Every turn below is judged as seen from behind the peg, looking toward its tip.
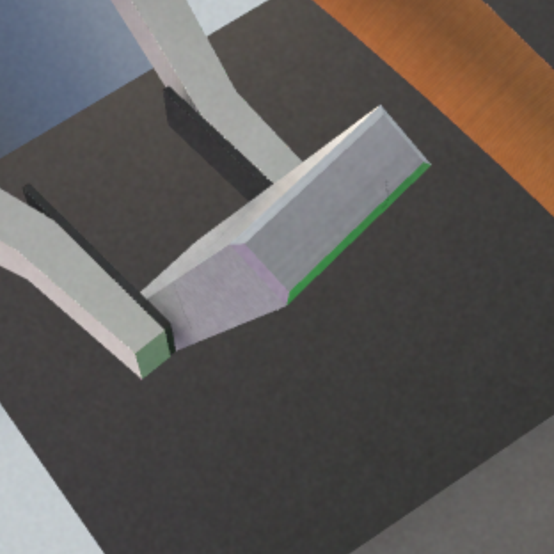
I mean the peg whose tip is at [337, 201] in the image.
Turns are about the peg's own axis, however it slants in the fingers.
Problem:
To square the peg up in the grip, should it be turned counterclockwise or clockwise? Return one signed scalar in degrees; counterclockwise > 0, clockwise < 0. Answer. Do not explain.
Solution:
5
